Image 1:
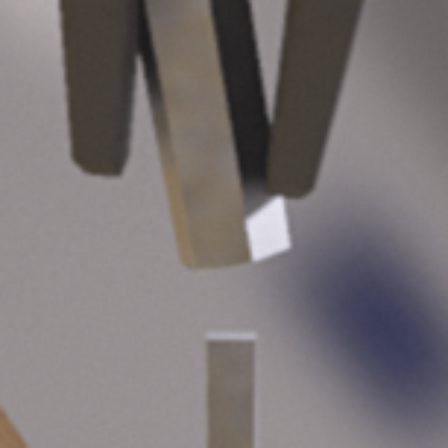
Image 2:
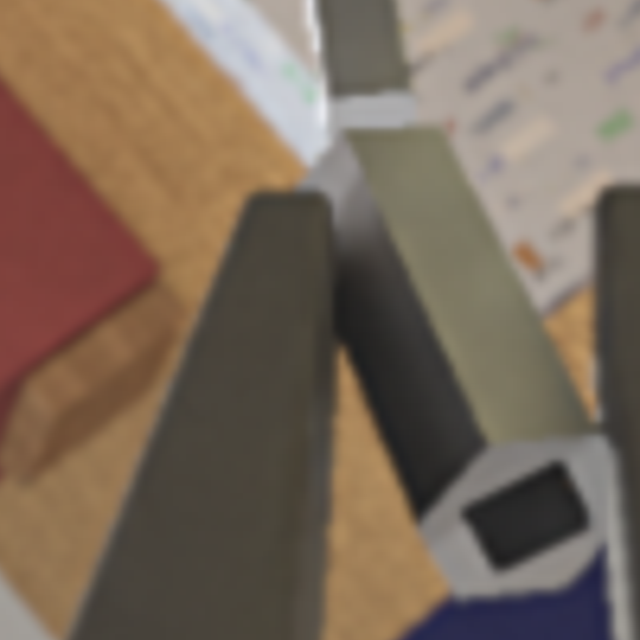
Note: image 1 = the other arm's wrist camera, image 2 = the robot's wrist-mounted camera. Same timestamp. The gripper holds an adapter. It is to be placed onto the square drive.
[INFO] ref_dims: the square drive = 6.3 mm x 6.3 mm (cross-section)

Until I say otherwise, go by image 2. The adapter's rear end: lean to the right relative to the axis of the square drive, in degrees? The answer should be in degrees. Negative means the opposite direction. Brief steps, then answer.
Leading end at [378, 197]
30 mm back along its center line: [517, 494]
If it were straight, that would be at [430, 541]
The difference has a component of 93.1 px to the right
At about 16.9 px/mm, that's 93.1 / 16.9 = 5.5 mm
Its rear end leans asin(5.5 / 30) = 11° that way, so its leading end points to the left
Answer: 11

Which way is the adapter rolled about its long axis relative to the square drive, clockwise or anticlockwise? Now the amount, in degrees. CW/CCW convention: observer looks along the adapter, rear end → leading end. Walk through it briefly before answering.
Across its leading end, its midline runs from [299, 236] to [457, 157]
Matched to the square drive, that would run from [292, 216] to [462, 178]
So it's rolled about 18° anticlockwise
Answer: 18° anticlockwise

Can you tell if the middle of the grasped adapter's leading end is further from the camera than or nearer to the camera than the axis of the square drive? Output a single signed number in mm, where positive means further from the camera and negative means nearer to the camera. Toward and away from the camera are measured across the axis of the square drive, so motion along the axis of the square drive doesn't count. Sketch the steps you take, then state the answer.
Image 2: leading end at [378, 197], square drive at [371, 128]
Image 1: leading end at [234, 257], square drive at [231, 335]
Let g be the gap along the axis, d the offset away from image 2's camera, and s the offset to the right in image 2
s ≈ -0.3 mm
In image 2 it looks 4.7 mm out along the axis: 0.67 g + 0.74 d = 4.7
In image 1 it looks 9.4 mm out along the axis: 0.99 g + 0.14 d - 0.01 s = 9.4
Solving: g = 9.9 mm, d = -2.6 mm
Answer: -2.6

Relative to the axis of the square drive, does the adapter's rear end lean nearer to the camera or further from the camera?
nearer
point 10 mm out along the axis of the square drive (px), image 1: [231, 255]
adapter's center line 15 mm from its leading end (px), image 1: [212, 130]
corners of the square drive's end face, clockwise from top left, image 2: [325, 99], [414, 91], [417, 157], [329, 165]
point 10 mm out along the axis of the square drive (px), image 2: [386, 225]
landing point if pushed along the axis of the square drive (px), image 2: [363, 102]
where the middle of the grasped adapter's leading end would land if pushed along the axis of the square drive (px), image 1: [234, 338]
